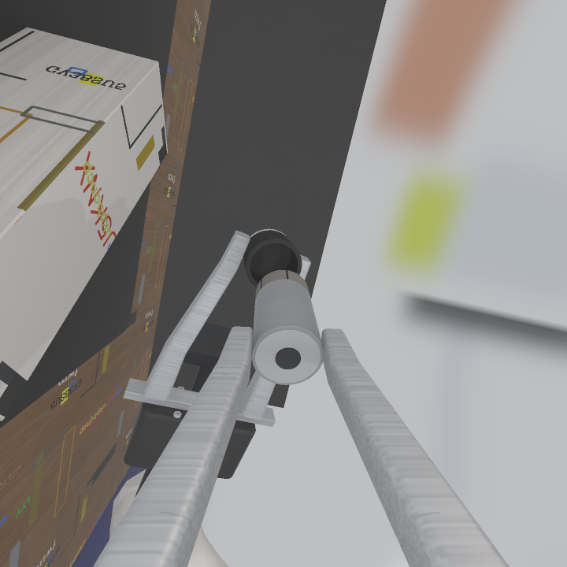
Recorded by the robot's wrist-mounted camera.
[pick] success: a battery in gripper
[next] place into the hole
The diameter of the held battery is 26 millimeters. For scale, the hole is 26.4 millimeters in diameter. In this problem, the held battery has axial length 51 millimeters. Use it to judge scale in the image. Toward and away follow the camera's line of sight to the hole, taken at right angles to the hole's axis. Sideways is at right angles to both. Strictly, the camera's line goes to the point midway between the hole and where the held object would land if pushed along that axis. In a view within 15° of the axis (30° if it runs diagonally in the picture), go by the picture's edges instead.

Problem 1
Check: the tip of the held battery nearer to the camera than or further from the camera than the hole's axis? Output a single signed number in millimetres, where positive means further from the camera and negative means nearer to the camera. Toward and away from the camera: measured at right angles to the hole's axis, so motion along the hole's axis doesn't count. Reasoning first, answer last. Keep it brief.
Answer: Tip at (282, 293), hole at (274, 266)
Gap along the axis ≈ 22.2 mm
Pushed straight in, it lands at (274, 277)
Its miss has a component of 10.0 px further from the camera
Scale that way ≈ 1.69 px/mm
Offset = 10.0 / 1.69 = 5.9 mm
Answer: +5.9
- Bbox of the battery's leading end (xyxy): [255, 269, 308, 316]
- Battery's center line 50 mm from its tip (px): (288, 357)
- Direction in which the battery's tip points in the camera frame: [-0.04, -0.43, 0.90]
